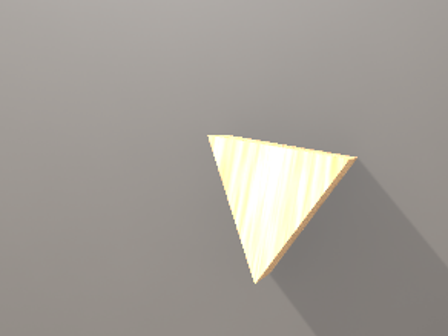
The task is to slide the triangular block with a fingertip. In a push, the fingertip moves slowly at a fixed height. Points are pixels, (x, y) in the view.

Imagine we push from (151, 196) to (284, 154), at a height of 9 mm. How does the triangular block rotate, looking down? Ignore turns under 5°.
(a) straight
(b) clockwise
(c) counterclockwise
b
